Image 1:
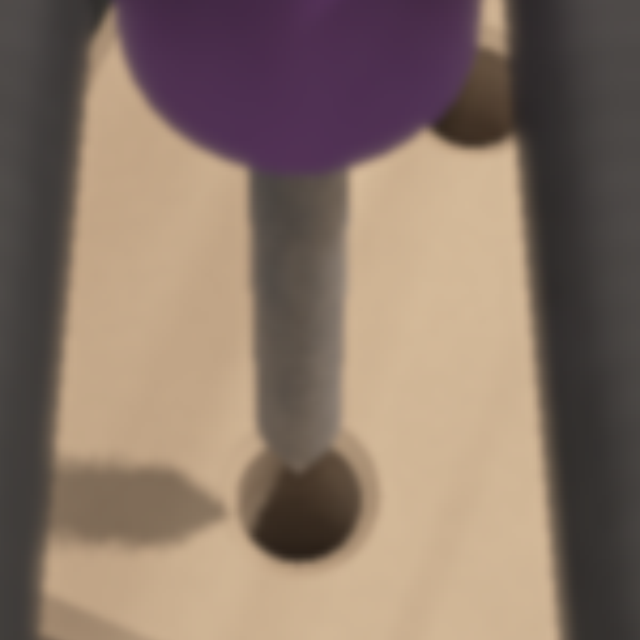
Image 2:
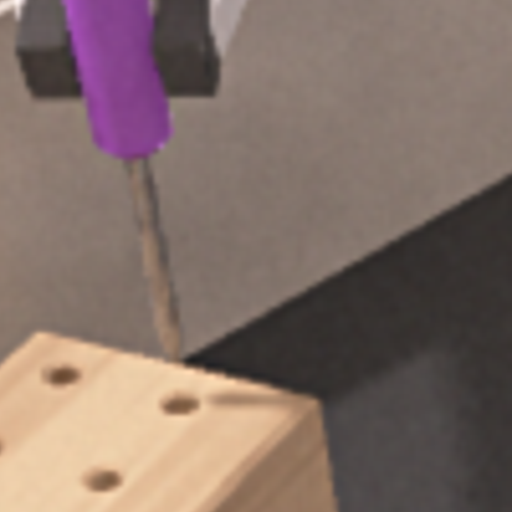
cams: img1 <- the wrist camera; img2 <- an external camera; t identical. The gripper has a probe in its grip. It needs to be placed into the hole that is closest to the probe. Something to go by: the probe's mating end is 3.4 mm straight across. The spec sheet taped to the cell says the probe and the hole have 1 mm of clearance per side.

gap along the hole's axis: 6 mm
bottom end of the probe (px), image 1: (298, 465)
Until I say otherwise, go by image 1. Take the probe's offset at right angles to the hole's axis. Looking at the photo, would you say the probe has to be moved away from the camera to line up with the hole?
Yes
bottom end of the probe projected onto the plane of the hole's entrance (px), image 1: (298, 515)
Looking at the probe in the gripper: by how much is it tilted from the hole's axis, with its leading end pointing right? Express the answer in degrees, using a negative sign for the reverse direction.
0
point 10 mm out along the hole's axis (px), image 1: (299, 401)
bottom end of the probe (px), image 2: (176, 365)
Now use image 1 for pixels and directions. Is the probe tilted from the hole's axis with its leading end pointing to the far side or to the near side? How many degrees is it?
0°
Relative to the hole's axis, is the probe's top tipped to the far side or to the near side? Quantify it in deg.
0°
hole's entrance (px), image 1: (299, 493)
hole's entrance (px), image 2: (181, 401)
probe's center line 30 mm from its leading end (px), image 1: (298, 121)
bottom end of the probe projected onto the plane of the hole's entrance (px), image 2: (182, 398)
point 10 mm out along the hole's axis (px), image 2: (170, 343)
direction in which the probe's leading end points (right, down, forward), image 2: [0.03, 0.74, 0.67]
